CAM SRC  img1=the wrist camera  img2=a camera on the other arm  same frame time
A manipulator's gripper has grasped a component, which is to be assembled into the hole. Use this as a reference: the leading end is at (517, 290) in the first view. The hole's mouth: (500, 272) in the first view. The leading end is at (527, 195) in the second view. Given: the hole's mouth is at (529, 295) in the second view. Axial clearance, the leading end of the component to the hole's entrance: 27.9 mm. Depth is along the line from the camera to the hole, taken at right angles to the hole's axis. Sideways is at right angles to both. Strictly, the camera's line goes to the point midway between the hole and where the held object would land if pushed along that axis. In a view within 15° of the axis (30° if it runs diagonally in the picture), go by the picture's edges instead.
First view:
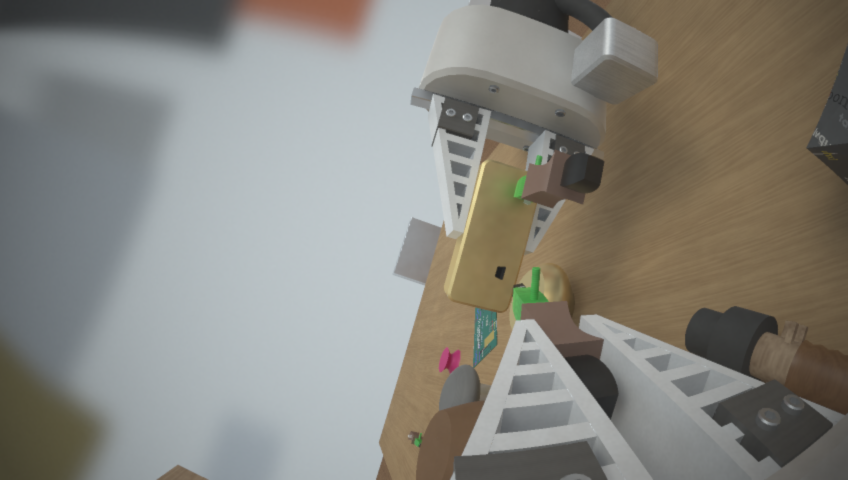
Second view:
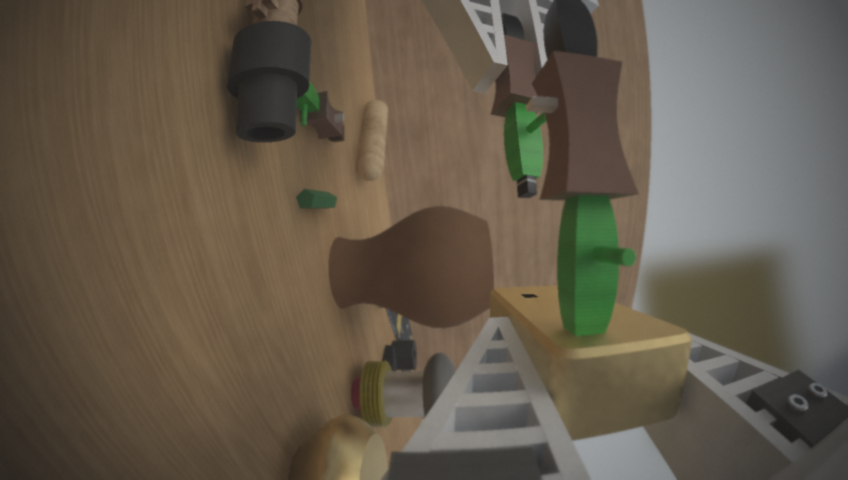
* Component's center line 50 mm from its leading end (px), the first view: (570, 364)
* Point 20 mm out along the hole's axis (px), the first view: (514, 279)
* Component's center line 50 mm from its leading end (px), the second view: (511, 55)
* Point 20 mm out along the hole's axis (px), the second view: (530, 223)
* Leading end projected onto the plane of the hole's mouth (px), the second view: (527, 293)
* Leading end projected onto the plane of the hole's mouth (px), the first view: (497, 279)
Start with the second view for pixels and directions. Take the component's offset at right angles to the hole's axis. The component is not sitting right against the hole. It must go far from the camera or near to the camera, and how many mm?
Near to the camera, by 3.2 mm.
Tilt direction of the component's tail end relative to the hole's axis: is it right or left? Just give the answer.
Left
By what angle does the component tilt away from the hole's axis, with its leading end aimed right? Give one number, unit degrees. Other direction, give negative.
3
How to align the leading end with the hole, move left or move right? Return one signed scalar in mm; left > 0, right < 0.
-0.5
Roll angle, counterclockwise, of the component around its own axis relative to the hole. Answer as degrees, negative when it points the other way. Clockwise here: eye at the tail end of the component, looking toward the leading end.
16
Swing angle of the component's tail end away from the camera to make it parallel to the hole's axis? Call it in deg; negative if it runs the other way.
-10
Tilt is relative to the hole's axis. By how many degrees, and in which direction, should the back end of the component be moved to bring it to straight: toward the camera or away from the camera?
10°, toward the camera
